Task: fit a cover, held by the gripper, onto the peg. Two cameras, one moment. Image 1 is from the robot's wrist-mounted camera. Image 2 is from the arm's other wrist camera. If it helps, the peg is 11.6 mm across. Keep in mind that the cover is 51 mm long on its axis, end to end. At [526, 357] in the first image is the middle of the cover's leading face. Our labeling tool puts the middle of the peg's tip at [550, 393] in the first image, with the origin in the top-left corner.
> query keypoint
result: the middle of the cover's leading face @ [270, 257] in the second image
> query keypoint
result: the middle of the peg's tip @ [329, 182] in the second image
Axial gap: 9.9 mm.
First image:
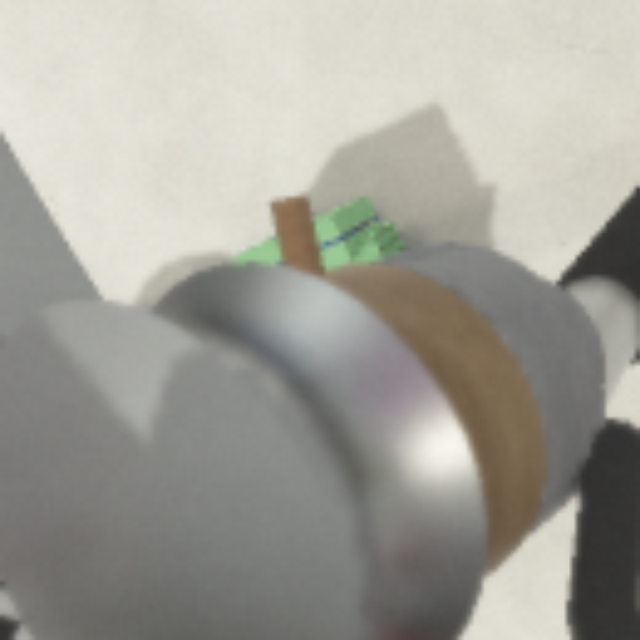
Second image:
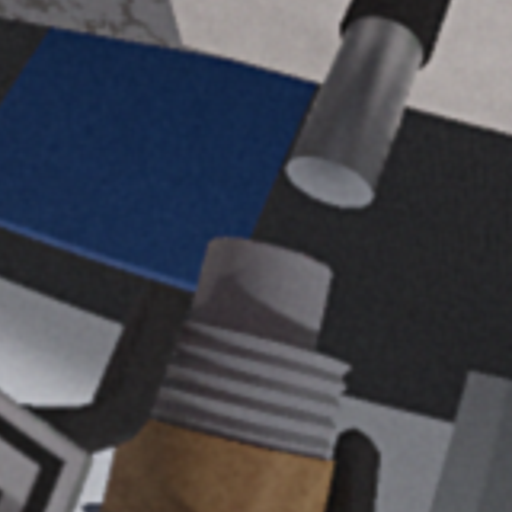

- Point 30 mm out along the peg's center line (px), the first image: [457, 526]
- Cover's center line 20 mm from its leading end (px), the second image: [235, 406]
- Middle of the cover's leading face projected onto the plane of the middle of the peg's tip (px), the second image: [296, 193]
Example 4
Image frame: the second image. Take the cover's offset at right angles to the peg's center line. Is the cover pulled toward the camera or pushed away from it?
pushed
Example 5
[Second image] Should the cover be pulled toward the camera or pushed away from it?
pulled
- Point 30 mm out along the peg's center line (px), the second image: [244, 401]
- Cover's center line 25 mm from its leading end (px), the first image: [380, 435]
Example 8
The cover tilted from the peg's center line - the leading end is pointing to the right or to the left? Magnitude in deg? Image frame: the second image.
8° left
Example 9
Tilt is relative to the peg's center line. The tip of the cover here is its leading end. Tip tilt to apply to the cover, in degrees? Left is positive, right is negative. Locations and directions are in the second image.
-8°
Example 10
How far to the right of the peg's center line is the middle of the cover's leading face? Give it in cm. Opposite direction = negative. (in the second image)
-0.35
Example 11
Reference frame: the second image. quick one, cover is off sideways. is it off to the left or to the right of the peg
to the left
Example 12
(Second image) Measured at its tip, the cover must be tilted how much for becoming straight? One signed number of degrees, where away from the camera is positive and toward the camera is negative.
+8°
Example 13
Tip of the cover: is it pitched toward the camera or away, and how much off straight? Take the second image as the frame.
Toward, 8°
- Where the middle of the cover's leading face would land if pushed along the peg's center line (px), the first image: [552, 323]
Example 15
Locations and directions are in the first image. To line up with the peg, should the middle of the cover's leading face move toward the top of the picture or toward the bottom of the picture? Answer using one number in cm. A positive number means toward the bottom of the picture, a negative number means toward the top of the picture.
0.78
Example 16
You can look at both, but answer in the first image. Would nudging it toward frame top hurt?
Yes
